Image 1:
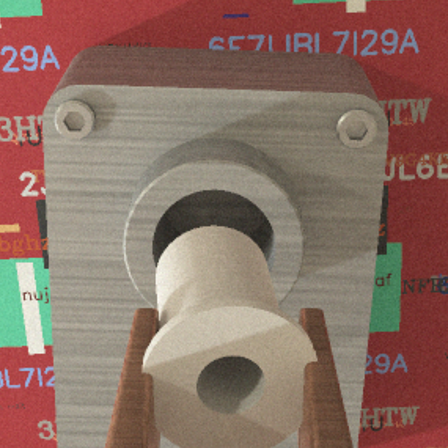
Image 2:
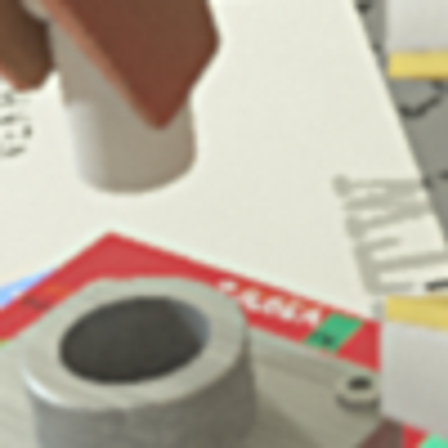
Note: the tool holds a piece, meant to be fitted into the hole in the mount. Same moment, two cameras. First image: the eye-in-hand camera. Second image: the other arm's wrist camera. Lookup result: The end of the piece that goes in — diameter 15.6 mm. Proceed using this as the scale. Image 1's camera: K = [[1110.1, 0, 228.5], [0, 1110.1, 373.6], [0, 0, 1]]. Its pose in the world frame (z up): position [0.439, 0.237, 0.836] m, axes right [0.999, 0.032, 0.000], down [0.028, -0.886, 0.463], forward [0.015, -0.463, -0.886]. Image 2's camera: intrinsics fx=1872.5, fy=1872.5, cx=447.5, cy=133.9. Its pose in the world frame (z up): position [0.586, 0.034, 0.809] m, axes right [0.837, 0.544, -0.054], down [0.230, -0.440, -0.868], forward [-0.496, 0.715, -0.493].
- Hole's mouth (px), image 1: [214, 249]
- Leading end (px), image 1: [212, 277]
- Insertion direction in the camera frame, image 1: [0.00, -0.46, 0.89]
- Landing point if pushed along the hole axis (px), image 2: [160, 317]
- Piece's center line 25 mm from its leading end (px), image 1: [228, 373]
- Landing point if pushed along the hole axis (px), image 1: [214, 217]
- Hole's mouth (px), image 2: [134, 339]
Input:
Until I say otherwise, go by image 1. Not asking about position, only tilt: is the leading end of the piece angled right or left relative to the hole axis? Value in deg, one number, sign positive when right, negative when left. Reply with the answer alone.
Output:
-5
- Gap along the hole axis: 24.4 mm
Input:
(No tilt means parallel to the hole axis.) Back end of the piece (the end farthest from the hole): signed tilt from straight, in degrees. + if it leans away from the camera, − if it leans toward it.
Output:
4°
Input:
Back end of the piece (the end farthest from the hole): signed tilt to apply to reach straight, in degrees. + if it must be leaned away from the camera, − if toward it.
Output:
-4°
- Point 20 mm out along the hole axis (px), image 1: [212, 299]
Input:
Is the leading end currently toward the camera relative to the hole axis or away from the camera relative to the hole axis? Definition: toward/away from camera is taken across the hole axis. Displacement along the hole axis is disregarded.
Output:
Toward
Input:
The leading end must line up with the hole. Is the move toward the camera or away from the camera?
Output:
Away
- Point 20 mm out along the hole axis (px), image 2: [112, 207]
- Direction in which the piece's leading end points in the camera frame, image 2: [0.01, 0.81, 0.59]
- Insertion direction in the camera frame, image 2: [0.05, 0.87, 0.49]
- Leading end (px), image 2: [135, 156]
